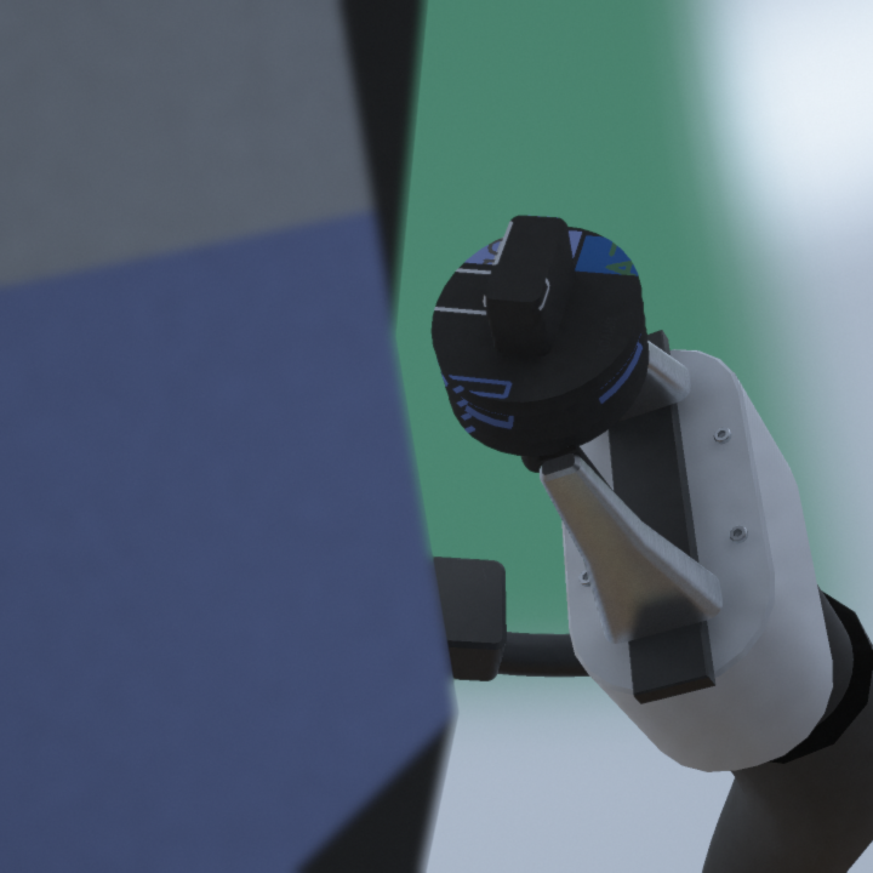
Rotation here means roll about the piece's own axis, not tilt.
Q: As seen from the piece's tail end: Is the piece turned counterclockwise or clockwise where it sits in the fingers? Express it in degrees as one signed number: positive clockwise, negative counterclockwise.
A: -17
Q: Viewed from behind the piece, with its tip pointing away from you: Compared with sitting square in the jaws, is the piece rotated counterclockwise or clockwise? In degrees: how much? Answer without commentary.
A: counterclockwise, 17 degrees
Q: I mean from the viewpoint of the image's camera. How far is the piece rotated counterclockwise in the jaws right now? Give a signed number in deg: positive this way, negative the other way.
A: -17
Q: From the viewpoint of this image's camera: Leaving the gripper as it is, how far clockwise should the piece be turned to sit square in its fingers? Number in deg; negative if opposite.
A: -17
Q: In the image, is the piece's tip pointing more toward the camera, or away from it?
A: toward
